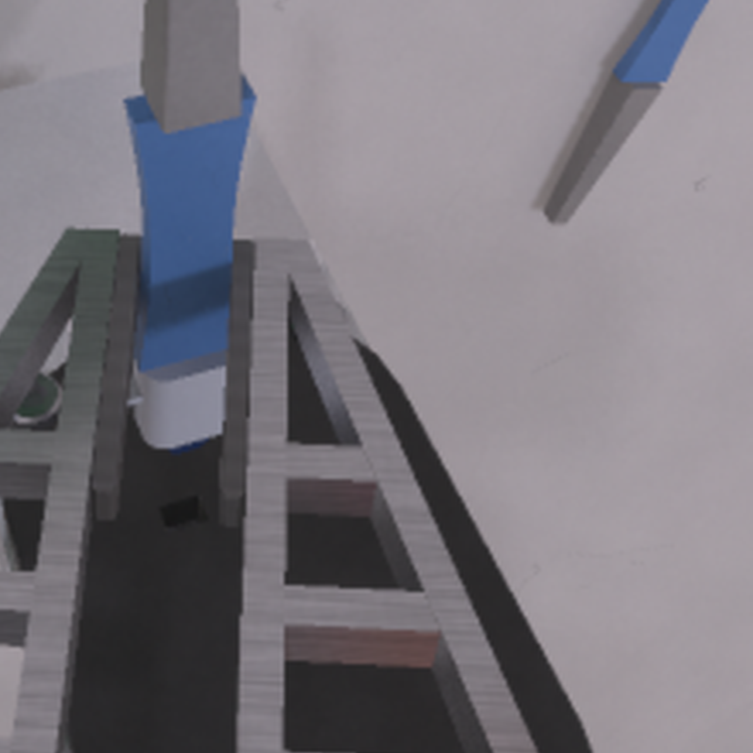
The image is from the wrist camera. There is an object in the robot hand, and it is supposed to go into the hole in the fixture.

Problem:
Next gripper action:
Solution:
It's lined up and straight, so guide it straight in.

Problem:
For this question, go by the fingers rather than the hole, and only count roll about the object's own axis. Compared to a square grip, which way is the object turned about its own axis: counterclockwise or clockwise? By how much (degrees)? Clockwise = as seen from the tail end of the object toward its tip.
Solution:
Counterclockwise, 22°

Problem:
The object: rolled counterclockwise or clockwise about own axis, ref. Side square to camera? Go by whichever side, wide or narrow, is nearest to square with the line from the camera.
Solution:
Counterclockwise

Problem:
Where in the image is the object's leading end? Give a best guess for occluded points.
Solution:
[184, 444]

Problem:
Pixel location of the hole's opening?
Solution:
[183, 513]

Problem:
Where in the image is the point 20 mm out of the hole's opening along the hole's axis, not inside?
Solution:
[186, 388]

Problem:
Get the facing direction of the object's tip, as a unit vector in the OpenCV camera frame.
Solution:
[-0.03, 0.73, 0.68]

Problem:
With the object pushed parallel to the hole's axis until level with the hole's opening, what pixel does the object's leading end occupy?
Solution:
[183, 512]

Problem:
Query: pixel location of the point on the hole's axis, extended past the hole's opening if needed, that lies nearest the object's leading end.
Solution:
[184, 445]

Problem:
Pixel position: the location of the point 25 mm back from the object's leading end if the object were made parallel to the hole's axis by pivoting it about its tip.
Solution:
[188, 265]
